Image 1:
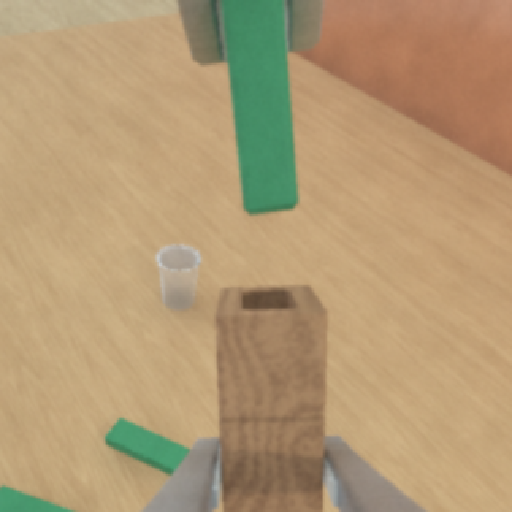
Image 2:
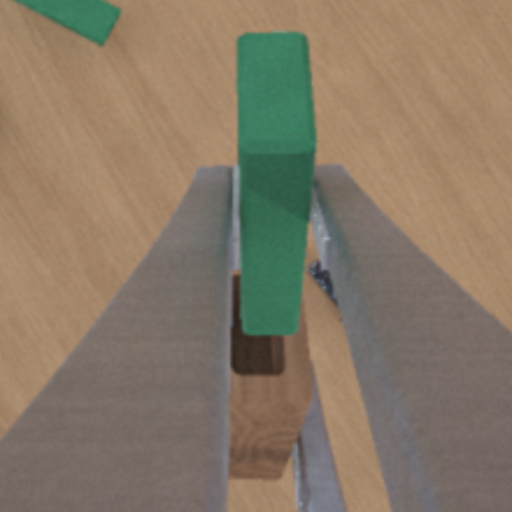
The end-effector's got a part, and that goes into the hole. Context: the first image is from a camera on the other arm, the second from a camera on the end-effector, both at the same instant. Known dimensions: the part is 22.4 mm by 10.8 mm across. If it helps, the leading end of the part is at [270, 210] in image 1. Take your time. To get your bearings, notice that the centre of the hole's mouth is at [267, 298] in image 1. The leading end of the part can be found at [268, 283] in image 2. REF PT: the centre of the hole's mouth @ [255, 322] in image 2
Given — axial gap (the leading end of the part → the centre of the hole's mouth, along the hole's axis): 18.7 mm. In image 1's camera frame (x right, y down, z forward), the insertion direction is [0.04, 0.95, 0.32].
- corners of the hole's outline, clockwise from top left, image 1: [241, 290], [289, 289], [298, 308], [241, 310]
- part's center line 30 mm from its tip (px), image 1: [255, 48]
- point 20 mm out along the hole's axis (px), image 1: [266, 203]
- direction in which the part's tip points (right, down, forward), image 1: [0.12, 0.94, 0.32]
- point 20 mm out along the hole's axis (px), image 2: [264, 278]
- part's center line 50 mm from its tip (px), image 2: [273, 131]
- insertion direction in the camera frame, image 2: [-0.03, 0.64, 0.77]
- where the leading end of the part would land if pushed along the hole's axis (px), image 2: [259, 325]
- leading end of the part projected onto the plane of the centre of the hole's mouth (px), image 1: [271, 299]

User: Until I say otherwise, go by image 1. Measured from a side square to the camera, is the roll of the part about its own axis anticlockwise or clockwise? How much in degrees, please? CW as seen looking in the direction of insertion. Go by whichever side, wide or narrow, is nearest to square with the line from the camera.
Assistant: anticlockwise, 0.9°

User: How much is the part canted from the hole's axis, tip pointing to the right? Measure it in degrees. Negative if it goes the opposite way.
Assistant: +4.9

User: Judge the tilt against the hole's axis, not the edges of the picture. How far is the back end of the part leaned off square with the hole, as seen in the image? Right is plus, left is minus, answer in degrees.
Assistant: -4.9°

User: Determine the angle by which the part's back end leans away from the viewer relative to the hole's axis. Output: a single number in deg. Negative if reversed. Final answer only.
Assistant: -0.7

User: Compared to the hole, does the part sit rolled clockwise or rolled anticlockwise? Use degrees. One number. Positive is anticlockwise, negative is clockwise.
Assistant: -1.5
